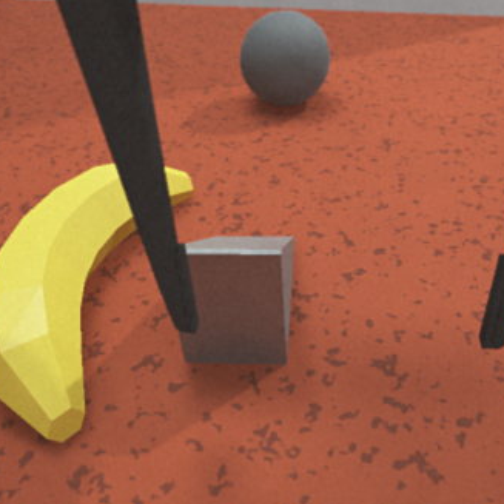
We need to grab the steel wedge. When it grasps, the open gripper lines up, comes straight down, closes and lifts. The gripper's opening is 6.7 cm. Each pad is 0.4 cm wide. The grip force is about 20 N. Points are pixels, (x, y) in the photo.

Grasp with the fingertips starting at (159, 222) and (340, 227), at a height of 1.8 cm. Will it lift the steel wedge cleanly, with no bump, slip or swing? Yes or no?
No
